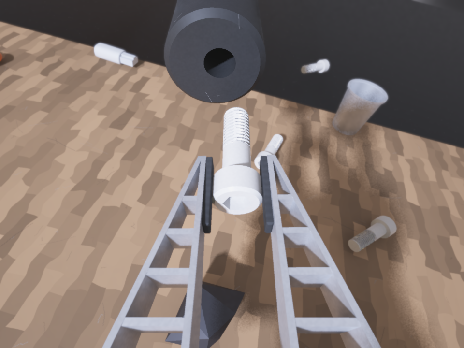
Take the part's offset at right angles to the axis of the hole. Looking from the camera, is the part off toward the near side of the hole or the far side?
Far side
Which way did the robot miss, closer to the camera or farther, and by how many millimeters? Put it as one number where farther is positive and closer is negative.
+21.1 mm
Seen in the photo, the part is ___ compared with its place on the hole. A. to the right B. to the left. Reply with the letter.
A
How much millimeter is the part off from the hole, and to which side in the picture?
6.2 mm to the right
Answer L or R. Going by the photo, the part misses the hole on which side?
R
